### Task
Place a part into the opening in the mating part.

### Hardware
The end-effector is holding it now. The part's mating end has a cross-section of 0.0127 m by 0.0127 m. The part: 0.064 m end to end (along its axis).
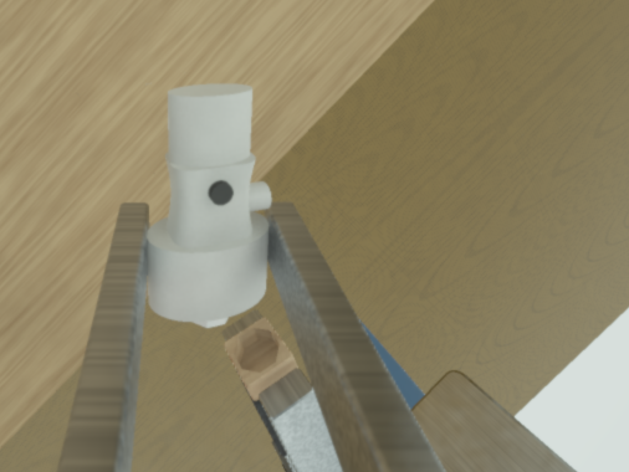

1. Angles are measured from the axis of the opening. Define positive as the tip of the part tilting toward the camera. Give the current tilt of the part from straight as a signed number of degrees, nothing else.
2
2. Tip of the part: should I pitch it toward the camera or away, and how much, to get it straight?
Away, 2°
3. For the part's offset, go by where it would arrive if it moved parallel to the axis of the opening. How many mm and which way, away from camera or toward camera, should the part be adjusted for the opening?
3.6 mm away from the camera.
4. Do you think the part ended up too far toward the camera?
Yes
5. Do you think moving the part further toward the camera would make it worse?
Yes
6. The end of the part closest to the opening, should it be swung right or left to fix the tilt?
It should be swung right.
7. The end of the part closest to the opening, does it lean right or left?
It leans left.
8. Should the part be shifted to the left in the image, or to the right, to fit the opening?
It should be shifted to the right.
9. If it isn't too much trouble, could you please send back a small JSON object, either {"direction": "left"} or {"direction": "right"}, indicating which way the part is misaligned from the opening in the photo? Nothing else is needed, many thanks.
{"direction": "left"}
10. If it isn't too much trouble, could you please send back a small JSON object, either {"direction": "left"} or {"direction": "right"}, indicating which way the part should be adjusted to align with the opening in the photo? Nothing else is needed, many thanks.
{"direction": "right"}
